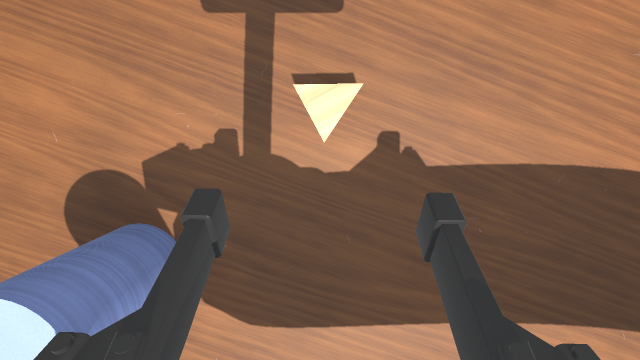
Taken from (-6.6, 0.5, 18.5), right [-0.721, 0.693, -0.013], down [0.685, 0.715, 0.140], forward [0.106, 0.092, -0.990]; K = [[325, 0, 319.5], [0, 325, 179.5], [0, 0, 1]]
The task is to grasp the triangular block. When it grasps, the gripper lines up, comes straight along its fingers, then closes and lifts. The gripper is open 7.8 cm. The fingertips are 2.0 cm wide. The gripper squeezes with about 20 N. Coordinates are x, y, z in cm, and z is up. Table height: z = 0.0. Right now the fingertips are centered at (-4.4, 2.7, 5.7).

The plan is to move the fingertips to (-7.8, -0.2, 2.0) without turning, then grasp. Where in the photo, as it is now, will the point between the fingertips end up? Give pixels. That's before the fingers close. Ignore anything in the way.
(331, 107)

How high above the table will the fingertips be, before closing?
2.0 cm

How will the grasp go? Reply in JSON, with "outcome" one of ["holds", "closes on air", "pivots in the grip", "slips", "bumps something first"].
{"outcome": "slips"}
